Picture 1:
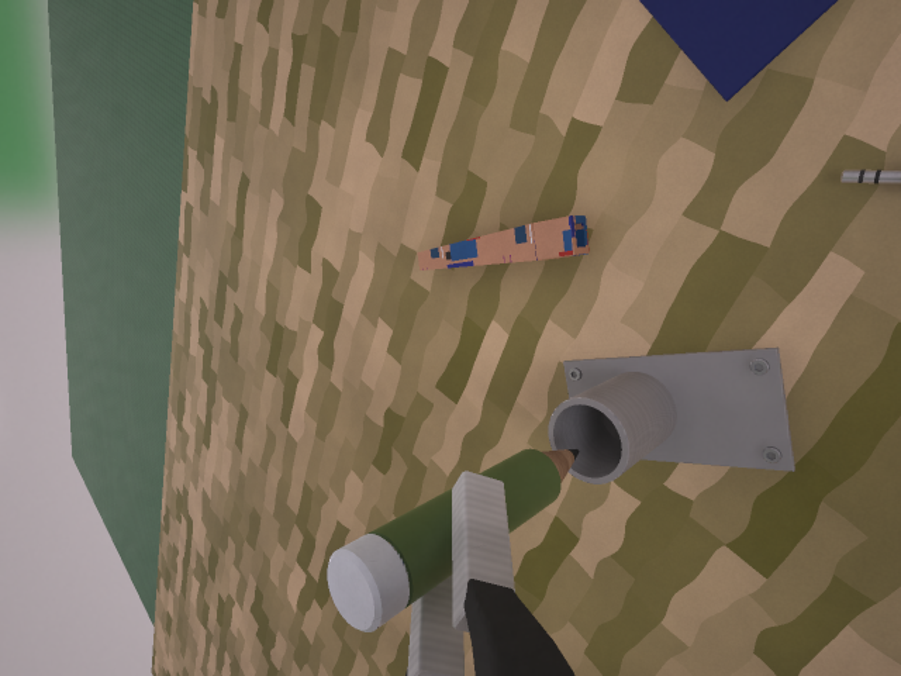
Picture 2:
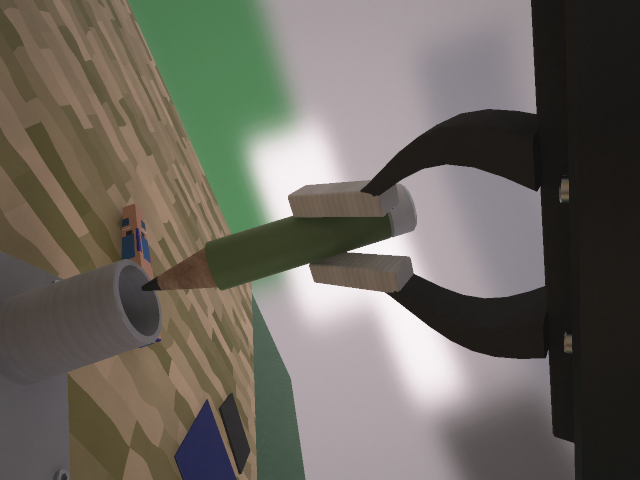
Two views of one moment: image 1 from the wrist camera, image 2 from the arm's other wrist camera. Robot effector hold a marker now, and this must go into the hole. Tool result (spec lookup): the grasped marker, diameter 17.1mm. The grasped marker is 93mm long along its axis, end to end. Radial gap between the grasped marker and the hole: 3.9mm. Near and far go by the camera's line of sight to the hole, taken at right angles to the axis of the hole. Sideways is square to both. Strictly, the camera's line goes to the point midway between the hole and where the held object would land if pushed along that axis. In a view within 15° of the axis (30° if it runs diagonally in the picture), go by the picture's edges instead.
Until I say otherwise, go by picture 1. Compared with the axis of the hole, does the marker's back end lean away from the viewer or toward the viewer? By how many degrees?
2° toward
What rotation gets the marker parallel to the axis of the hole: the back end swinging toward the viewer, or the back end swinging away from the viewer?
Away
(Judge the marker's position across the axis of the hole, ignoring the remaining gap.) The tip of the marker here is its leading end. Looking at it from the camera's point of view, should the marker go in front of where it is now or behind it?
front
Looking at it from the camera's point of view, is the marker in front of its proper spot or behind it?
behind
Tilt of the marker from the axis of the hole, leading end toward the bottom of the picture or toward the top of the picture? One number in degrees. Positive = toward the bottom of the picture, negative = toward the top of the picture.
0
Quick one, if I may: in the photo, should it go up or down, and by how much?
Up, 1.2 mm
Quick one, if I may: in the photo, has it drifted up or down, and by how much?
Down, 1.2 mm
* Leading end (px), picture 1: [576, 451]
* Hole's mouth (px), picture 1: [586, 441]
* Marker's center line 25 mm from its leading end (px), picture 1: [535, 477]
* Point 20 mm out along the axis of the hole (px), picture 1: [553, 461]
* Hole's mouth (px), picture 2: [140, 300]
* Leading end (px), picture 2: [142, 288]
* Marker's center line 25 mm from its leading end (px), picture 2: [215, 266]
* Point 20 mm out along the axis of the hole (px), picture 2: [197, 280]
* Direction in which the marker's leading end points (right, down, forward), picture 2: [-0.95, 0.30, -0.04]
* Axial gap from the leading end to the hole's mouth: 2.6 mm
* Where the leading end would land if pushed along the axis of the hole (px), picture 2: [135, 291]
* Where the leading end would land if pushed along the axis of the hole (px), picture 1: [580, 448]
